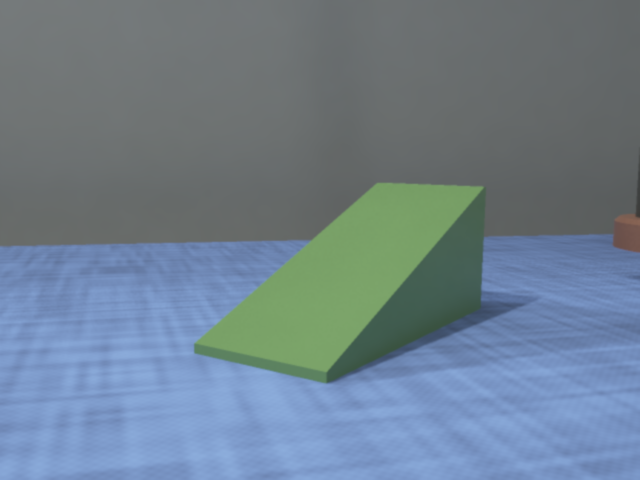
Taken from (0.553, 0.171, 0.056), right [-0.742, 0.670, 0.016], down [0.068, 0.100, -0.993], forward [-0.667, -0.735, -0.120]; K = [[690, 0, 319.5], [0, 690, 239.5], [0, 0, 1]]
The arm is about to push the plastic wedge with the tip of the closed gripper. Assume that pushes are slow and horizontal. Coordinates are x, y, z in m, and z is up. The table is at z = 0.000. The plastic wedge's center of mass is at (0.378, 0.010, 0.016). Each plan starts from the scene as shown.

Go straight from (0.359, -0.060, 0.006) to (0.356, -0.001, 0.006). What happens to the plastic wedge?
It slides, and turns clockwise by about 20° (seen from above).

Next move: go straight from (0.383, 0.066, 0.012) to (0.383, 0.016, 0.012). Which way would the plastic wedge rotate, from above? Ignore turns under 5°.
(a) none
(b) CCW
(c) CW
c

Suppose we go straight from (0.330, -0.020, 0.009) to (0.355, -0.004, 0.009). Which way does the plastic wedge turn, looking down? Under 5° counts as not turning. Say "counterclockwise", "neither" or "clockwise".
neither

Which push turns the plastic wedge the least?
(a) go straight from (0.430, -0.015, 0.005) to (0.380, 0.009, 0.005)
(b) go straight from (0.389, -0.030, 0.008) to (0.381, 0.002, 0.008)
(b)

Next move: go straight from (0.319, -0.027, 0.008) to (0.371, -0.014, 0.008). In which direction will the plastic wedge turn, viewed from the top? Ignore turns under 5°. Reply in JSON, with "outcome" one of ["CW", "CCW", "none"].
{"outcome": "CCW"}

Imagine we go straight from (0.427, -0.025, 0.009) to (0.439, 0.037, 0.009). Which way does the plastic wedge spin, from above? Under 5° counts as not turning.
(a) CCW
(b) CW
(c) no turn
a

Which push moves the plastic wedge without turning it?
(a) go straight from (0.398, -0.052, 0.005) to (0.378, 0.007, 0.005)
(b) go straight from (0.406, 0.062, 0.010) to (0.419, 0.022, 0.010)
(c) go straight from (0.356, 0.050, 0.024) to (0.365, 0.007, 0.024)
(a)

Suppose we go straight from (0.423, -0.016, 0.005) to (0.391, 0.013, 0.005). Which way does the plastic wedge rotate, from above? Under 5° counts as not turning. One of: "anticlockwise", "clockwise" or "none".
anticlockwise
